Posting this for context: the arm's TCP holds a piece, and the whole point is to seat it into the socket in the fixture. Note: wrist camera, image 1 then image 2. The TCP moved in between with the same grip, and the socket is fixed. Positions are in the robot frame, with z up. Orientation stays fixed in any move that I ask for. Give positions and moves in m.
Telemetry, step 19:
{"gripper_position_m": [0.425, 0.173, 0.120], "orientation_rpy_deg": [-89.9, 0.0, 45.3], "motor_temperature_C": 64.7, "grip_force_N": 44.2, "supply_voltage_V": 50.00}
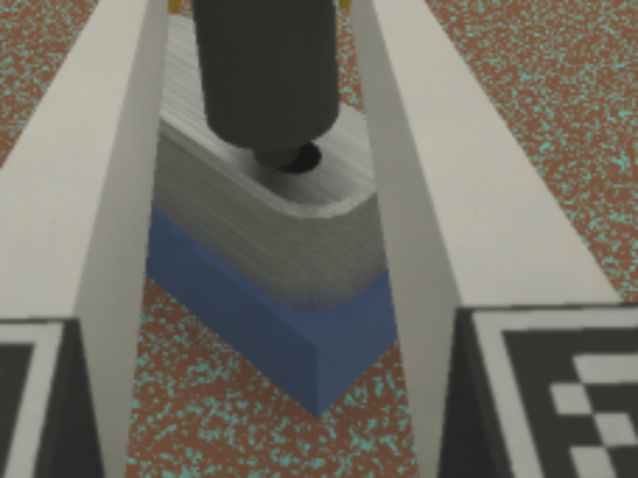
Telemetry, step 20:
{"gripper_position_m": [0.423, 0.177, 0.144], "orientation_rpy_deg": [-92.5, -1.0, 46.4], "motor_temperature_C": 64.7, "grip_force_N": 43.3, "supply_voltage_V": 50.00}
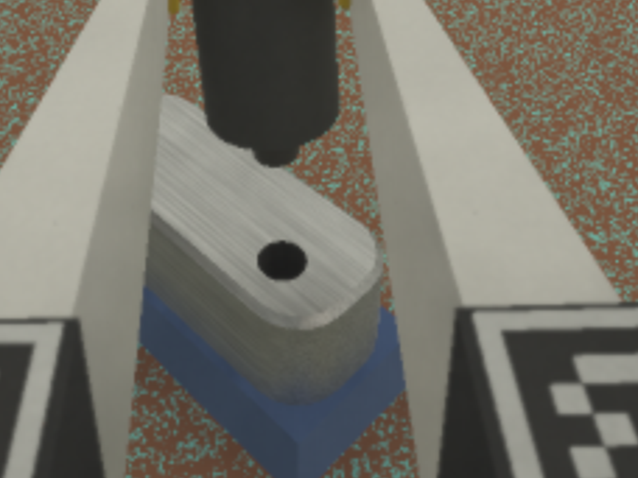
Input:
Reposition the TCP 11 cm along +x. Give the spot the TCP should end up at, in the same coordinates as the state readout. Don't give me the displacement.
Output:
[0.533, 0.177, 0.144]
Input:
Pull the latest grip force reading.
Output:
43.3 N
